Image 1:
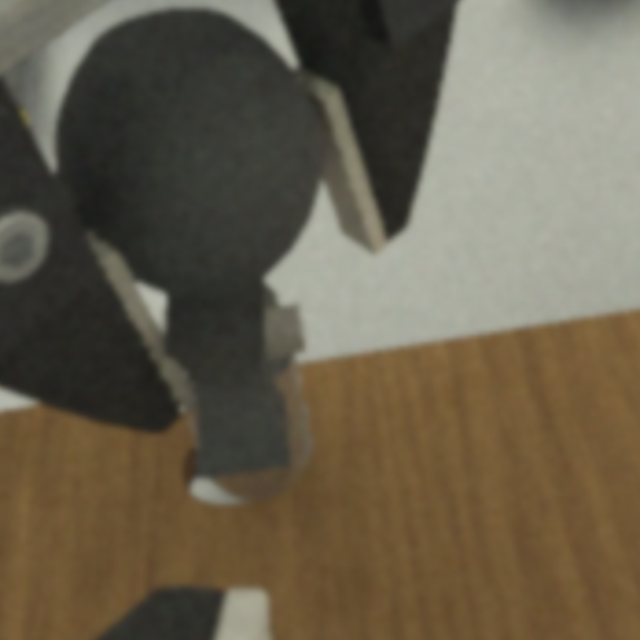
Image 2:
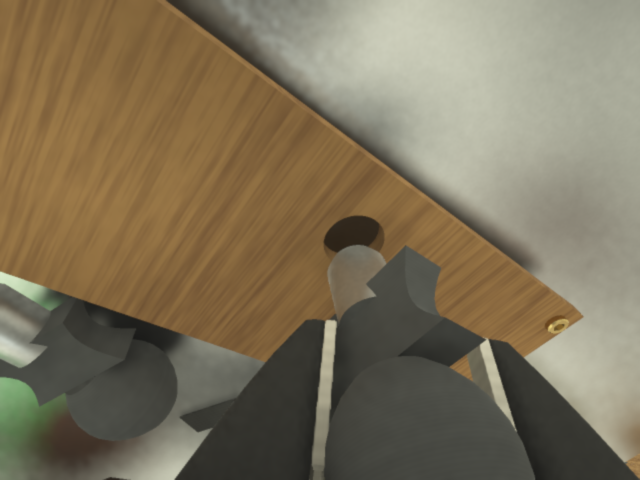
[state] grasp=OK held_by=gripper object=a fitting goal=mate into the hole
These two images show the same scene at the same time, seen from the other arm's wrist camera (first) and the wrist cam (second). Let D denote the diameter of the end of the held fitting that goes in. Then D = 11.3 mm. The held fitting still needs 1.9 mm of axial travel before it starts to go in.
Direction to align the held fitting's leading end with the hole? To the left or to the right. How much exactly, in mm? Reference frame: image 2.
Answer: 1.3 mm right
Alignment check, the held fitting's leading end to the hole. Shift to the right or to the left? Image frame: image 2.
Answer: Right
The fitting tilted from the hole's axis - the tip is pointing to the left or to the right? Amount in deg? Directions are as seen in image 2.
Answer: 0 degrees
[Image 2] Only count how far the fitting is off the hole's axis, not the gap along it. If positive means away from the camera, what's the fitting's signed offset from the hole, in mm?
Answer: +3.8 mm
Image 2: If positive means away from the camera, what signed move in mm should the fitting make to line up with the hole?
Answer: -3.8 mm
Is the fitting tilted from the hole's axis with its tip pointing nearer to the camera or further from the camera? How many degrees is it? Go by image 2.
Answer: 0 degrees
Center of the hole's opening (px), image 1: (239, 461)
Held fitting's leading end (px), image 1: (259, 466)
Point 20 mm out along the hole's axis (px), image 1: (201, 309)
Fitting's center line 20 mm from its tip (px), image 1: (224, 309)
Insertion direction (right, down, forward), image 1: [0.10, 0.78, 0.61]
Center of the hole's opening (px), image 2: (354, 242)
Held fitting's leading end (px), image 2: (354, 264)
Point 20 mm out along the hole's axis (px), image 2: (381, 320)
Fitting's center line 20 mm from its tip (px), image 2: (382, 349)
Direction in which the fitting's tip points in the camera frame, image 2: [-0.13, -0.58, 0.80]
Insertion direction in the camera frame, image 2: [-0.13, -0.58, 0.81]
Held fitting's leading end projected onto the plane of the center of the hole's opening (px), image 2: (352, 258)
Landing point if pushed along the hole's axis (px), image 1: (262, 479)
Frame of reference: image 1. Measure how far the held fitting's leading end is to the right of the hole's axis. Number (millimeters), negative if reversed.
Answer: 1.9
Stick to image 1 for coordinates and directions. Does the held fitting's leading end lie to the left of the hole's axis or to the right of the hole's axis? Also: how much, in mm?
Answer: 1.9 mm right
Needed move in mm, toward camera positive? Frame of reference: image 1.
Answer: -3.5 mm
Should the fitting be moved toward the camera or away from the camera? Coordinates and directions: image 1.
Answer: away from the camera
